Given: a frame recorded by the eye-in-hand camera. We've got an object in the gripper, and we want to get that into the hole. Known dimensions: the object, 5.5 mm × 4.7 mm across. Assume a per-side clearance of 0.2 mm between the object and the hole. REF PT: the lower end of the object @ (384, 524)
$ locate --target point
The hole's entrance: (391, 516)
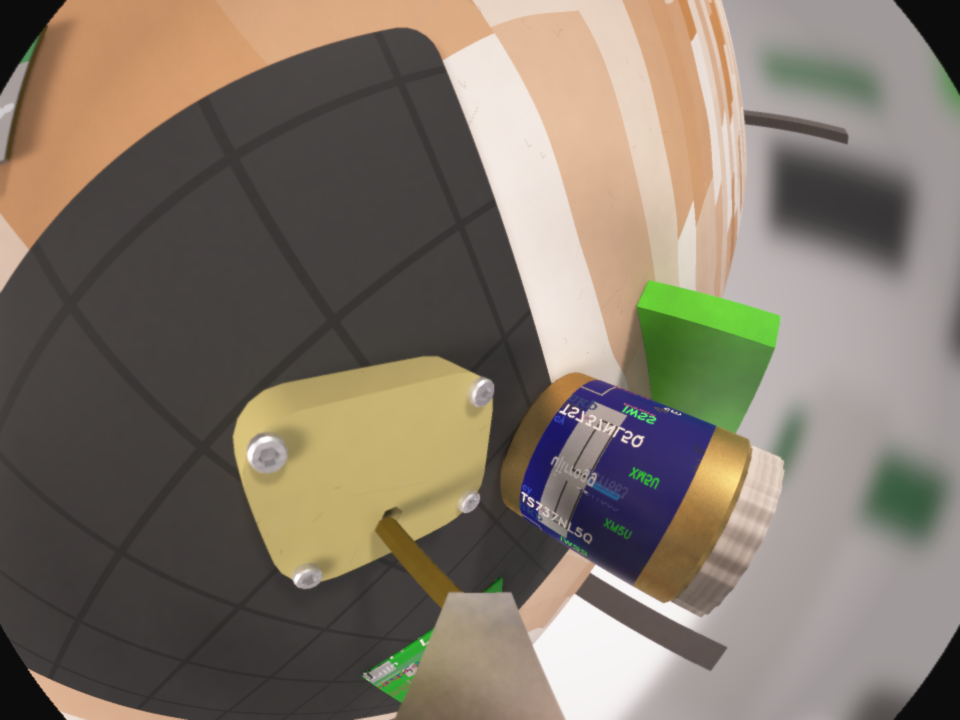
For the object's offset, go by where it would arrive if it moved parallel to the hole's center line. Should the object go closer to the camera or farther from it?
Farther
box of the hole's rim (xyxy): [380, 506, 401, 525]
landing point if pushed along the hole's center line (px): (381, 520)
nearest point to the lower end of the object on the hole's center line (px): (395, 520)
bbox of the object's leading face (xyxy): [374, 515, 394, 533]
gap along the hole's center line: 1.6 mm
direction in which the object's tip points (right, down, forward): [-0.68, -0.35, 0.64]
